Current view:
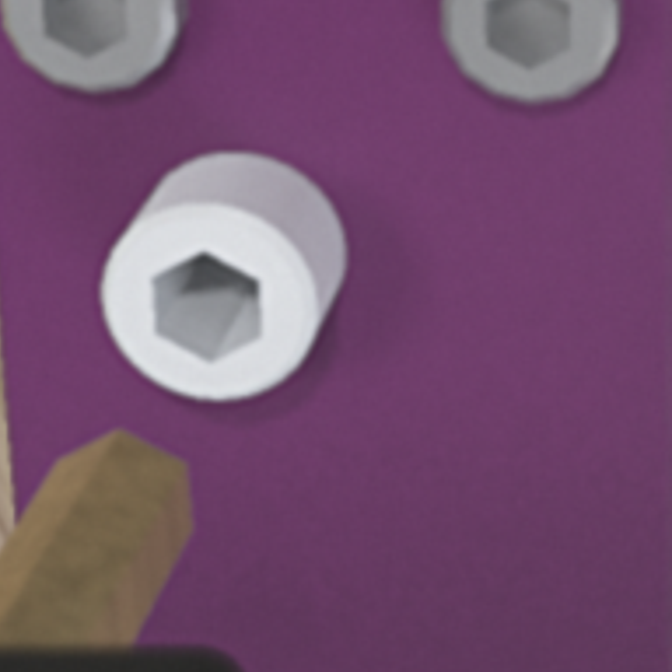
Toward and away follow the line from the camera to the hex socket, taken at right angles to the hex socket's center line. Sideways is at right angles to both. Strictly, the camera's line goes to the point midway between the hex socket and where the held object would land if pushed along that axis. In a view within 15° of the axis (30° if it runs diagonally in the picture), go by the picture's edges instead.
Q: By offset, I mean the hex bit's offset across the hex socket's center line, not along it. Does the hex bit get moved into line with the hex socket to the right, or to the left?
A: left
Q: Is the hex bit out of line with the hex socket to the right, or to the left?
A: right
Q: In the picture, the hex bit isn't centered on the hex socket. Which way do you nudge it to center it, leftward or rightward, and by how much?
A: Leftward, 0.9 mm
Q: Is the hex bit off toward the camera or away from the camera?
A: toward the camera
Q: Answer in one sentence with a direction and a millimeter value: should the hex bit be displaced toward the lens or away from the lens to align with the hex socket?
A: It should be displaced 4.5 mm away from the lens.
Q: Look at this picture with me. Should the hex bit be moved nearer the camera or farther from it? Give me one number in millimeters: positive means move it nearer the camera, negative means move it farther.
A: -4.5 mm
